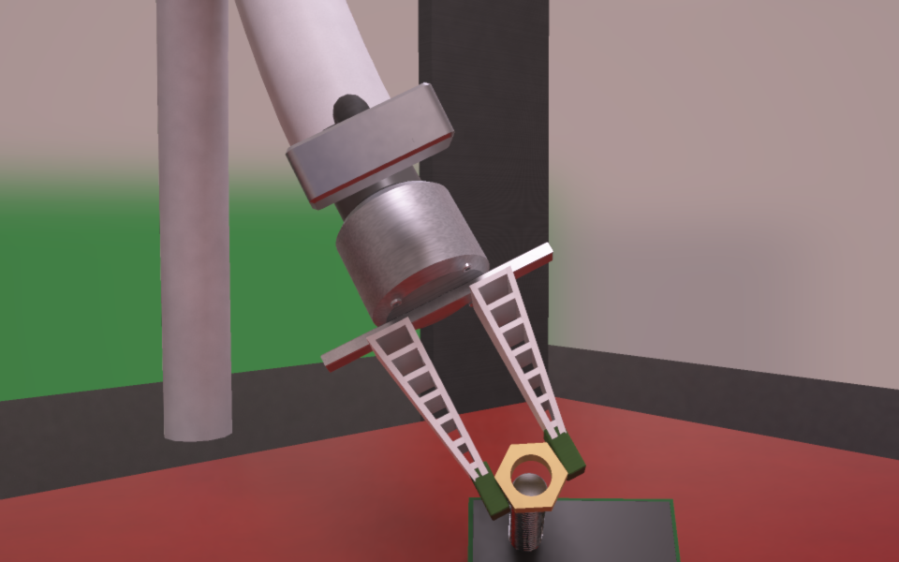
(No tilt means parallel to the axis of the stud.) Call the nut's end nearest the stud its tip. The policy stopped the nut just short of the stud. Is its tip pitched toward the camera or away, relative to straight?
Its tip is pitched away from the camera.
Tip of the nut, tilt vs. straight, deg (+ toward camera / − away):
-13°
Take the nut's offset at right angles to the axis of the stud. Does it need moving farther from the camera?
No.
